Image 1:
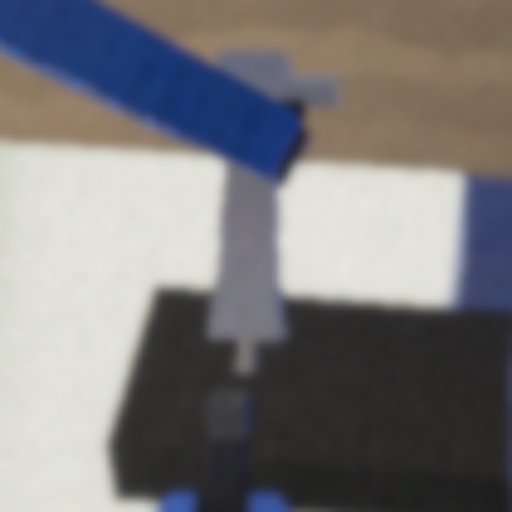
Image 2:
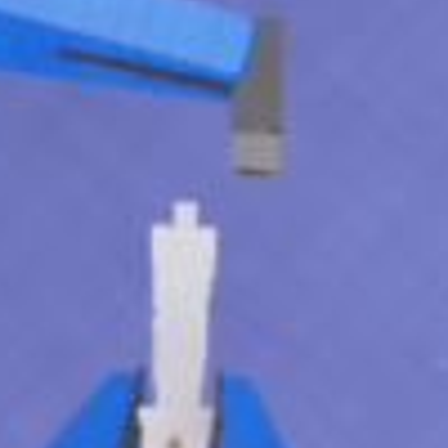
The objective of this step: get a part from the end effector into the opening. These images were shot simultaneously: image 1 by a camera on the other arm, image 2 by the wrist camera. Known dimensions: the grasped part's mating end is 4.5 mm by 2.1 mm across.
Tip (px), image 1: (246, 371)
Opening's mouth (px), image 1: (229, 396)
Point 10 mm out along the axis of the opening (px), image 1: (231, 326)
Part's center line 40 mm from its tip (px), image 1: (254, 73)
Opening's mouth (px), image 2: (255, 172)
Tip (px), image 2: (186, 204)
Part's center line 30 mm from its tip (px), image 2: (178, 402)
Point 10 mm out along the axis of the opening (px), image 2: (253, 237)
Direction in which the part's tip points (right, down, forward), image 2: [0.03, -0.97, 0.23]
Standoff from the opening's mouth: 4 mm
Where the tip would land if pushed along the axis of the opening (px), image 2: (187, 176)
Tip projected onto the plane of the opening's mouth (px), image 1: (245, 404)
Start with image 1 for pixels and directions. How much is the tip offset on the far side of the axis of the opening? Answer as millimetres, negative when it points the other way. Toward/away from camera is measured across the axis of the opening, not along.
-11
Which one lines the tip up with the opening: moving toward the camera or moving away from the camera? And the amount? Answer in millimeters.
Away, 11 mm
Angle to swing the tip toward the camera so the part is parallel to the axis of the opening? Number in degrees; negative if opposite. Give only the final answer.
0.0
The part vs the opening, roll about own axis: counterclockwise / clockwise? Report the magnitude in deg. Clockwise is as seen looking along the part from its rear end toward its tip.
Can't tell exactly from this view: somewhere between 7.0 deg clockwise and 29.0 deg counterclockwise. A closer look or another angle would help.
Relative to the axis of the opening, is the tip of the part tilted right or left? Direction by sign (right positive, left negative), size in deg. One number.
0.0
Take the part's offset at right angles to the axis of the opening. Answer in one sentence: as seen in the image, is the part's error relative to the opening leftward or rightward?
Its error is rightward.
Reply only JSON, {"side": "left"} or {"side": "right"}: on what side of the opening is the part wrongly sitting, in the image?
{"side": "right"}
